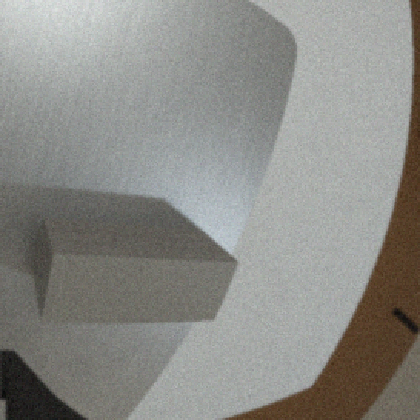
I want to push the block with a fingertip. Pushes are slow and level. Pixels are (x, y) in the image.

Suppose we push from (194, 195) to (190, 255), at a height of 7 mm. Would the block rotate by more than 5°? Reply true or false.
true

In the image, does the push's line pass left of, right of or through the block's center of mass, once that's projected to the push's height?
Right of it

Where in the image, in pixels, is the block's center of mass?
(135, 272)

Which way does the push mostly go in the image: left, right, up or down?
down
